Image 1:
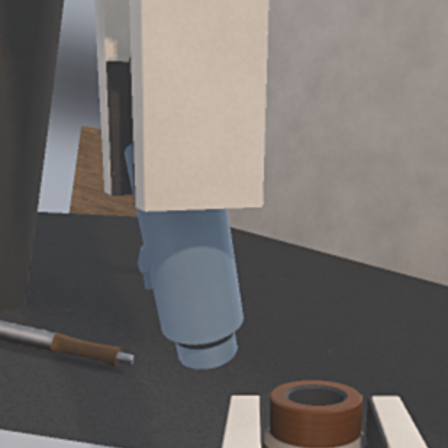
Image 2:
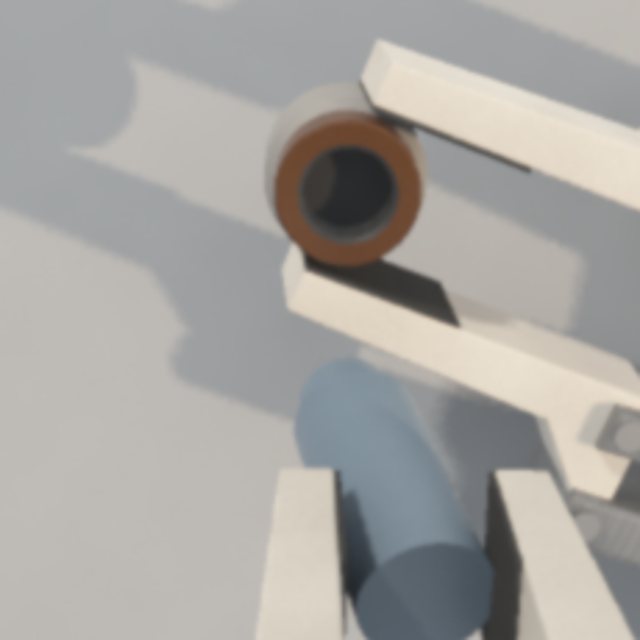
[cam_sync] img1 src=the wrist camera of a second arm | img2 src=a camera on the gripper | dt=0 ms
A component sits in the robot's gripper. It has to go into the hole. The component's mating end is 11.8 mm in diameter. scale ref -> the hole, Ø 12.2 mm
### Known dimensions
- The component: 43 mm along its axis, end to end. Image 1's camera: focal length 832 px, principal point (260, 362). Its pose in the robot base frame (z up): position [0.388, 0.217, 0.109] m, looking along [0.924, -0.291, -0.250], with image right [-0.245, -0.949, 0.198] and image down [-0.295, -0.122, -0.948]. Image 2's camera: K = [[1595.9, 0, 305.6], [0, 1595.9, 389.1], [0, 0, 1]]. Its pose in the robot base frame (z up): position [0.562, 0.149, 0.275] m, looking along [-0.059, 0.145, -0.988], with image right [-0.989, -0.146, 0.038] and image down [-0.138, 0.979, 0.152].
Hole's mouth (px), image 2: (348, 194)
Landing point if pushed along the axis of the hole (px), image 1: (208, 407)
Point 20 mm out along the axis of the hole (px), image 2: (353, 231)
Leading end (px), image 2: (343, 394)
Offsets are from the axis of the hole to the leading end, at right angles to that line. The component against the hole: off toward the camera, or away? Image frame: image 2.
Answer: away
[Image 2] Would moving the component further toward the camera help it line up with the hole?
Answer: Yes
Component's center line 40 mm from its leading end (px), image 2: (420, 585)
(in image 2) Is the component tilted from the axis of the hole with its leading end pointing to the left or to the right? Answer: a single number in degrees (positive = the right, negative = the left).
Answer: -9
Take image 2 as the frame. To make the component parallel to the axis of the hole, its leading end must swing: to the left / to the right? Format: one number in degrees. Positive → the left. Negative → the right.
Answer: -9
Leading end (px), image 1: (208, 353)
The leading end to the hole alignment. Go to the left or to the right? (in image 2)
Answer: Right
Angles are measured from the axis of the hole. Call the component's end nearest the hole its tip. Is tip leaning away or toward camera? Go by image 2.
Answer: toward
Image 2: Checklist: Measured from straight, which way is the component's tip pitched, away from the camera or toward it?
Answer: The tip is pitched 14° toward the camera.
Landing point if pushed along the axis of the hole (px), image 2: (340, 365)
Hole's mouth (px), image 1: (316, 394)
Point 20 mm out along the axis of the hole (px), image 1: (319, 303)
